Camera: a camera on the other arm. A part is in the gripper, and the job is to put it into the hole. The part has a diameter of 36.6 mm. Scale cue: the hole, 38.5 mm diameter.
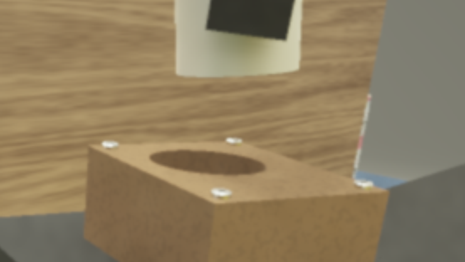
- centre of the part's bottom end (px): x=236, y=70
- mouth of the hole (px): x=207, y=161
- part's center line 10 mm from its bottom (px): x=237, y=35
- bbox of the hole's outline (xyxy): [149, 149, 267, 175]
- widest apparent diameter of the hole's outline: 118 px
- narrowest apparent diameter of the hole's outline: 23 px
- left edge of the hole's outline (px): x=149, y=156
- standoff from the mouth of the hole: 29.0 mm
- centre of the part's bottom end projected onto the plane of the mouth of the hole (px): x=224, y=166

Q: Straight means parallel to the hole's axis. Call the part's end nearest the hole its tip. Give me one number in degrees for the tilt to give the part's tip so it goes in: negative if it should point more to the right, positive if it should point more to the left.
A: +6.8°

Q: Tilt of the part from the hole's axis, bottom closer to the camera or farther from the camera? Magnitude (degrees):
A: 0.4° closer

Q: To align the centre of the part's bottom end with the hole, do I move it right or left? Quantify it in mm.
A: 5.7 mm left

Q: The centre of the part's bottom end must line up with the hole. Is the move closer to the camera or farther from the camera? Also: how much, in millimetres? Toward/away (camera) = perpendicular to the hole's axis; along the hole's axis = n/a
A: Unclear from this view: somewhere between 0.0 mm and 12.0 mm farther. A closer look or another angle would help.
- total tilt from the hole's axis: 6.8°
